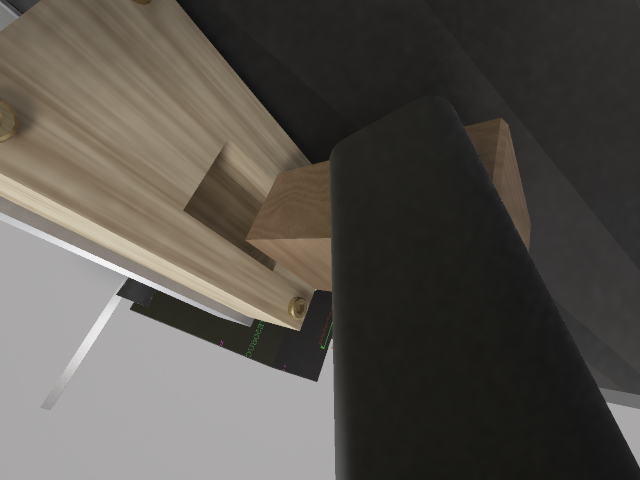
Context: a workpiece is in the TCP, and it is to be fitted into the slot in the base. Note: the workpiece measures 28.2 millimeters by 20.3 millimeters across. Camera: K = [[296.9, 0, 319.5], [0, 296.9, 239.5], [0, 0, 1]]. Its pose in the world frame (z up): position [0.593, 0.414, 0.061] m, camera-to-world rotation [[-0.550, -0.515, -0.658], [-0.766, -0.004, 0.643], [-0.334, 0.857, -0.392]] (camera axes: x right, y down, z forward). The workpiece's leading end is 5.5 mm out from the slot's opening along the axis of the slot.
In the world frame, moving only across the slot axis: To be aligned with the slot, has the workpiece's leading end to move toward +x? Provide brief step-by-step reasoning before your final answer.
Move toward the bottom of the picture ≈ -7.4 mm, along [-0.58, 0.00, 0.81]
Move further from the camera ≈ -10.2 mm, along [-0.81, 0.00, -0.58]
x: -7.4 × -0.58 + -10.2 × -0.81 = 12.6 mm
Final answer: Yes
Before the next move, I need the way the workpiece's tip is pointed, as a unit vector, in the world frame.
[-0.03, 1.00, 0.00]
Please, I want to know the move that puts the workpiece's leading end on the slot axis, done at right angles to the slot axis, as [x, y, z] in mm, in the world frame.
[12.7, 0.0, 0.0]
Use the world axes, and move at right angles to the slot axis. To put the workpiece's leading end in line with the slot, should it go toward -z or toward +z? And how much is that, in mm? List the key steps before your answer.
Move toward the bottom of the picture ≈ -7.4 mm, along [-0.58, 0.00, 0.81]
Move further from the camera ≈ -10.2 mm, along [-0.81, 0.00, -0.58]
z: -7.4 × 0.81 + -10.2 × -0.58 = -0.1 mm
Final answer: 0.1 mm -z
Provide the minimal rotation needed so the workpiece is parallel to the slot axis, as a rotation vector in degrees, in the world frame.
[0, 0, -2]
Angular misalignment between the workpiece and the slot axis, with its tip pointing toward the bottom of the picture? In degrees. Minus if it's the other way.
1
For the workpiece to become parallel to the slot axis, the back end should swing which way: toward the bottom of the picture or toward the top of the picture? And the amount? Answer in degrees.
1° down
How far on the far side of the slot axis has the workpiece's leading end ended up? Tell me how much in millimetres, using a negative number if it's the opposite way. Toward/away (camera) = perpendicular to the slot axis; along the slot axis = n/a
10.2
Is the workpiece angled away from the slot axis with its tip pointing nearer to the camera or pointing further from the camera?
Further
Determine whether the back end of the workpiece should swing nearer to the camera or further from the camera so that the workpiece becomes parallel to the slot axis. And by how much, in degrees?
2° further
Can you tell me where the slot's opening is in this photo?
[252, 209]
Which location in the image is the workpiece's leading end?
[296, 234]
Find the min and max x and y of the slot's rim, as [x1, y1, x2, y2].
[183, 137, 300, 271]
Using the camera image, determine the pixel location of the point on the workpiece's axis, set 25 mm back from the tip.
[374, 232]
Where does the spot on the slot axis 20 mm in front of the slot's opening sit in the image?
[308, 203]
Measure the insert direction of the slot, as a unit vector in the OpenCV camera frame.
[-0.77, 0.00, 0.64]
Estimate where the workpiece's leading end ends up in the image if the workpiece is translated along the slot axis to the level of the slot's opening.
[282, 234]
